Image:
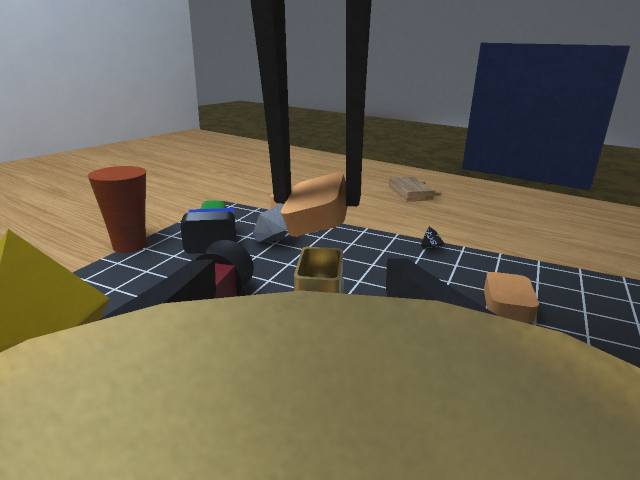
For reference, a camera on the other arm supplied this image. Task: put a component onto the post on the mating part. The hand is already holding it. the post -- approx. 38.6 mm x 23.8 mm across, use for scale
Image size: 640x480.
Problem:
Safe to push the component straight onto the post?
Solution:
Not yet. Tilt the component's back end 19 degrees right, pivoting on its lower end. Twist it 3 degrees counterclockwise, as seen from its back end. Move the component 4.6 mm towards the camera. Then slide it straight on.

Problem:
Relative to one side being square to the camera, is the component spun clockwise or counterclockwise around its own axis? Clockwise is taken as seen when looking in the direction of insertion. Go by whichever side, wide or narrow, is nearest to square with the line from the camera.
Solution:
Clockwise
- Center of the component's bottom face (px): (321, 213)
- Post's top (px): (319, 262)
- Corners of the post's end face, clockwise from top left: (302, 246), (343, 248), (339, 280), (292, 277)
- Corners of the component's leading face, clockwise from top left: (302, 203), (351, 191), (343, 225), (287, 239)
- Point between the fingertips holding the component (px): (317, 201)
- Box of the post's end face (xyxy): [292, 246, 343, 280]
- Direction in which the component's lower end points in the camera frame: [0.31, 0.86, 0.41]
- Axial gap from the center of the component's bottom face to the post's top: 26.6 mm
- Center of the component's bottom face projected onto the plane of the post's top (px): (320, 258)
